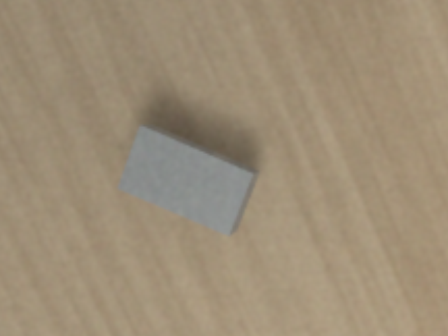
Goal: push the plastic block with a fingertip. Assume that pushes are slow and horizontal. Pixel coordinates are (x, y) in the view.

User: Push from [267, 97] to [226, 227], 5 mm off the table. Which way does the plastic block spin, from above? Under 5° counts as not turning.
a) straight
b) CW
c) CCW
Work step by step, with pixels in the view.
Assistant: In the view, it goes mostly down.
The center of mass is at [190, 179].
The push's line passes right of the center of mass.
Pushing down, right of the center of mass, turns it clockwise.
Answer: b
